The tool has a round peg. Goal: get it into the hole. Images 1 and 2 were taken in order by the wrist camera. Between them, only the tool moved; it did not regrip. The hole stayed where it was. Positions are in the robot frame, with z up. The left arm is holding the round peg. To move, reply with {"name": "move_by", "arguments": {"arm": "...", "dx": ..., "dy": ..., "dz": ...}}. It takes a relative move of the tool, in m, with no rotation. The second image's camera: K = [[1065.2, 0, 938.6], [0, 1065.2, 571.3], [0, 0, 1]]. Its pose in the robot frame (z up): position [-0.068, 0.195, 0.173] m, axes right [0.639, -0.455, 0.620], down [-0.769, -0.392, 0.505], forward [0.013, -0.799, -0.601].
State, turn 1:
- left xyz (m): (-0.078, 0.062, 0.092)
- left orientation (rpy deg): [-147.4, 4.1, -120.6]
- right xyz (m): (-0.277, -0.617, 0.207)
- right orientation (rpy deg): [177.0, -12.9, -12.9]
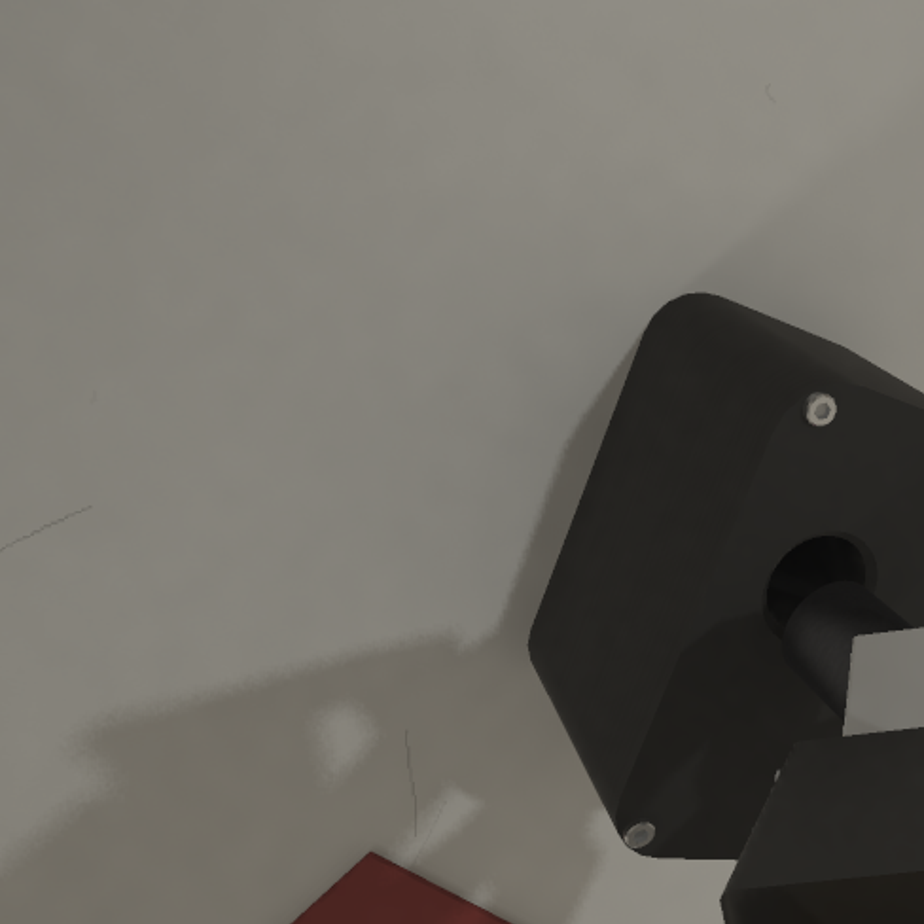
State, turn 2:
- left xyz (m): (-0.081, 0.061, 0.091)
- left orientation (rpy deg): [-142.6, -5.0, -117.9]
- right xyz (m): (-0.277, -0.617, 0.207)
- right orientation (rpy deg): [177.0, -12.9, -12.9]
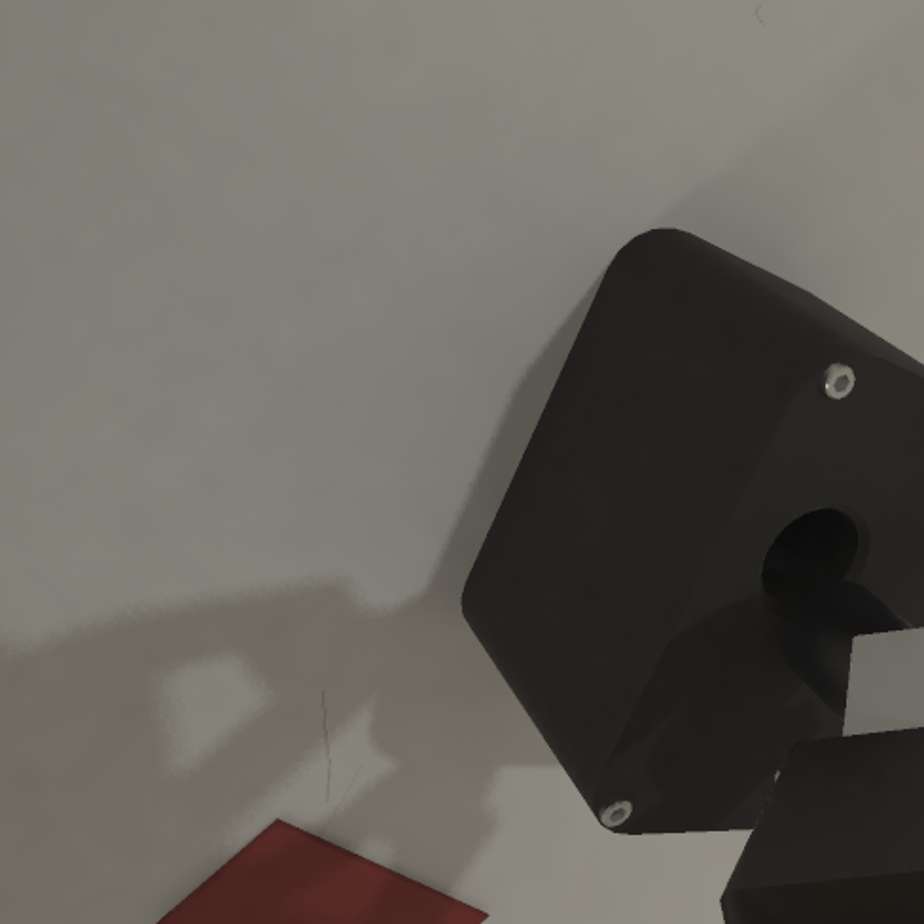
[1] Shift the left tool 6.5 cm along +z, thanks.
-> {"name": "move_by", "arguments": {"arm": "left", "dx": 0.000, "dy": 0.000, "dz": 0.065}}
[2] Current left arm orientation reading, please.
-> [-142.6, -5.0, -117.9]
